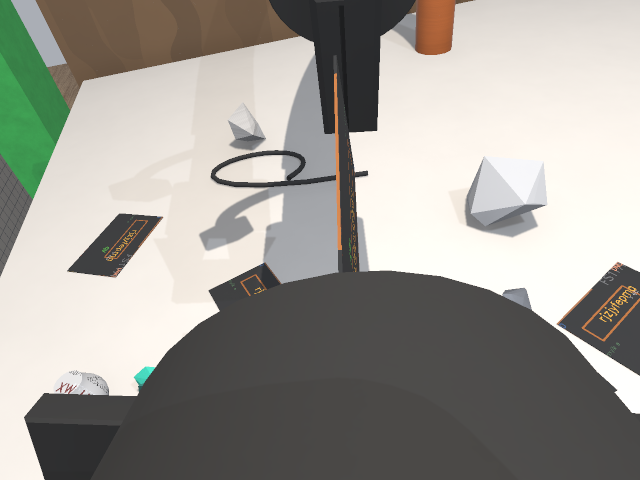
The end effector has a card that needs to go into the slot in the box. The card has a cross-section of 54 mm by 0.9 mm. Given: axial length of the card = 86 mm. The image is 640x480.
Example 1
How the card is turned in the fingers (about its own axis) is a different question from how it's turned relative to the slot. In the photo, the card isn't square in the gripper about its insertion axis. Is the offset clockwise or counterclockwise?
Counterclockwise
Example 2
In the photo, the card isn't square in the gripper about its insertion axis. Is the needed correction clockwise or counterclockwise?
Clockwise
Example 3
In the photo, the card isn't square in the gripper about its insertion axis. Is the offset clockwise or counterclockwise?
Counterclockwise
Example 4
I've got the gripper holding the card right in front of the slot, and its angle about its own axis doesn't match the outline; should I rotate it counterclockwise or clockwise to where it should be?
Rotate it 4° clockwise.
